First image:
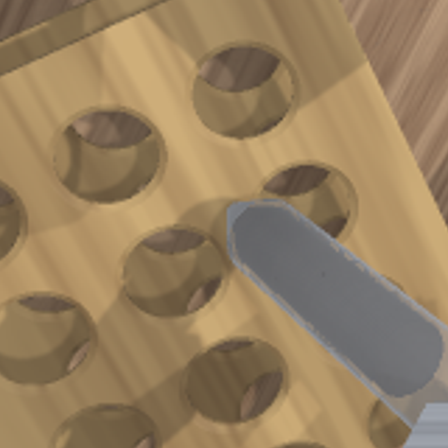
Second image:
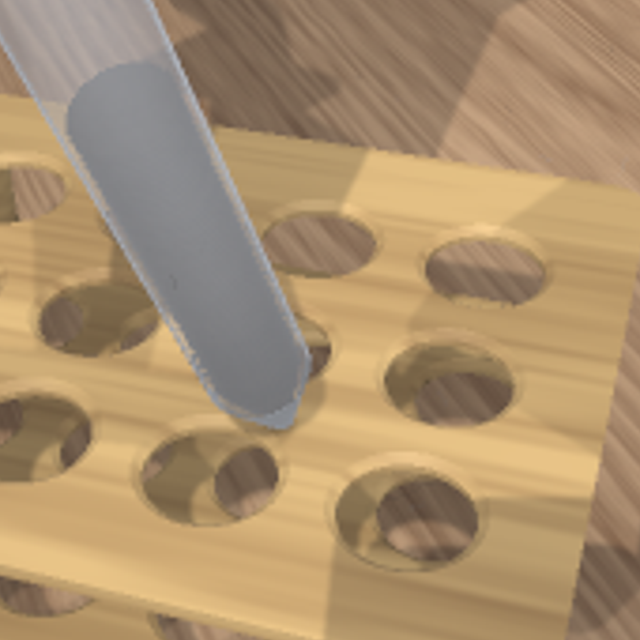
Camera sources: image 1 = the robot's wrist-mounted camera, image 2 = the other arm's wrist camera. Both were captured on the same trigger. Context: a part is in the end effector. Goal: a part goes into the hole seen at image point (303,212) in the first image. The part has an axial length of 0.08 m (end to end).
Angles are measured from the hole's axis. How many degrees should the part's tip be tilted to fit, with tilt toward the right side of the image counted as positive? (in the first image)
21.4°

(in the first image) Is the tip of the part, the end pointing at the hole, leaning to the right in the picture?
No

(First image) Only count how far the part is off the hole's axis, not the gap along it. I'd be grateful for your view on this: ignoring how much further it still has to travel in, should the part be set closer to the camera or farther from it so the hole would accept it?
farther

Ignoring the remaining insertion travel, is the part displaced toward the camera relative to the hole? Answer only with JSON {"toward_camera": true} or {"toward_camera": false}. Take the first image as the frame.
{"toward_camera": true}

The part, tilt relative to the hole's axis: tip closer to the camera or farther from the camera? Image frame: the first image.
Closer
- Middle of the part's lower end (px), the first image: (235, 211)
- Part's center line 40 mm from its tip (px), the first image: (390, 342)
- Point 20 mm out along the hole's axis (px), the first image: (318, 280)
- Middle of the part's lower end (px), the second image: (282, 418)
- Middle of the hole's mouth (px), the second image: (209, 467)
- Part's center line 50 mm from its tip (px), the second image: (90, 47)
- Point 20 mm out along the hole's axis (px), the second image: (198, 297)
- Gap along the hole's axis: 0.6 mm
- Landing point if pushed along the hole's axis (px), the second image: (282, 422)
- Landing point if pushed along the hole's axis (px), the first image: (234, 209)

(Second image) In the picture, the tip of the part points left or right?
right
